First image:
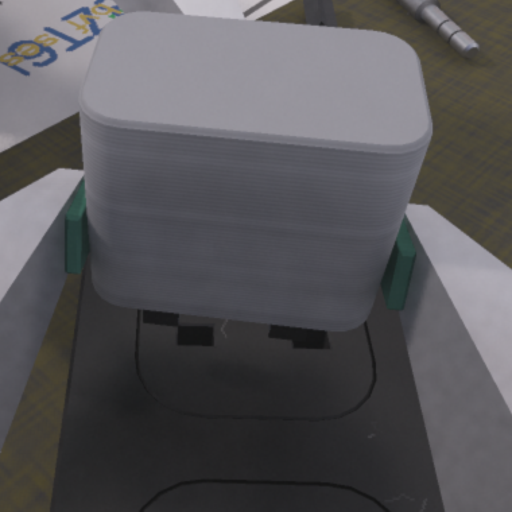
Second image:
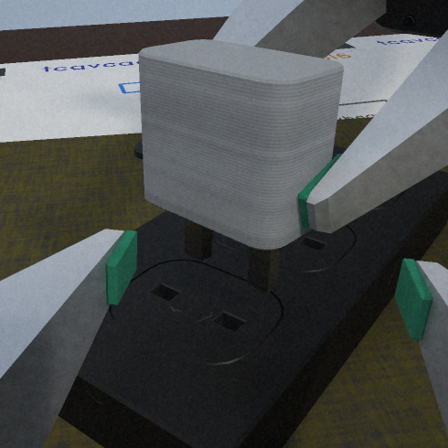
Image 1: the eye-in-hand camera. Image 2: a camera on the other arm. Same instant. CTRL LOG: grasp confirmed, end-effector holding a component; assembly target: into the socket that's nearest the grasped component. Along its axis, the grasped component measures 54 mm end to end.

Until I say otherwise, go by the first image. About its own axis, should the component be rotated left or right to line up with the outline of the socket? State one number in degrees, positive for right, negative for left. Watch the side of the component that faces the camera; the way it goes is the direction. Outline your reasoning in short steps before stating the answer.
Across its tip, its midline runs from [144, 315] to [304, 334]
Matched to the socket, that would run from [143, 322] to [303, 327]
So it's rolled about 6° left
Final answer: 6
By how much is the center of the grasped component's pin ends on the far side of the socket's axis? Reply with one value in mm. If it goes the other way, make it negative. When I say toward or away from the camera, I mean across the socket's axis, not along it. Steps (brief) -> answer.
The first image: tip at [223, 324], socket at [253, 335]
The second image: tip at [228, 270], socket at [195, 305]
Let g be the gap along the axis, d the offset away from the first image's camera, and s the offset to the right in the first image
s ≈ -5.6 mm
In the first image it looks 1.1 mm out along the axis: 0.62 g + 0.78 d + 0.02 s = 1.1
In the second image it looks 8.8 mm out along the axis: 0.78 g - 0.42 d + 0.46 s = 8.8
Solving: g = 10.8 mm, d = -7.0 mm
Final answer: -7.0
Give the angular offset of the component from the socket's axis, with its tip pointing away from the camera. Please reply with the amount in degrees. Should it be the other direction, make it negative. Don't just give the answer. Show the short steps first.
Tip at [223, 324]
50 mm back along its center line: [252, 99]
If it were straight, that would be at [248, 87]
The difference has a component of 11.0 px toward the camera
At about 4.27 px/mm, that's 11.0 / 4.27 = 2.6 mm
Its tail end leans asin(2.6 / 50) = 3° that way, so its tip points away from the camera
Final answer: 3
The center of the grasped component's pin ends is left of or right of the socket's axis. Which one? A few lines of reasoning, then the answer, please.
Tip at [223, 324], socket at [253, 335]
Gap along the axis ≈ 10.7 mm
Pushed straight in, it lands at [219, 361]
Its miss has a component of 29.8 px left
Scale that way ≈ 5.34 px/mm
Offset = 29.8 / 5.34 = 5.6 mm
Final answer: left
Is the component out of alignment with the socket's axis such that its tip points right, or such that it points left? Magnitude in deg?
left, 1°
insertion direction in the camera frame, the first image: [-0.01, 0.75, 0.66]
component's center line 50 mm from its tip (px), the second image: [236, 77]
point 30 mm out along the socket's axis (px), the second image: [193, 208]
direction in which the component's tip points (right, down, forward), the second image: [-0.02, 0.87, 0.50]
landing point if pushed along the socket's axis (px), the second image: [228, 303]
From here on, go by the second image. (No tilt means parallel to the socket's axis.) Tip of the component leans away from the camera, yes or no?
No
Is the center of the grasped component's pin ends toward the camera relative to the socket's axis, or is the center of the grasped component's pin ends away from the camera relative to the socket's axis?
away
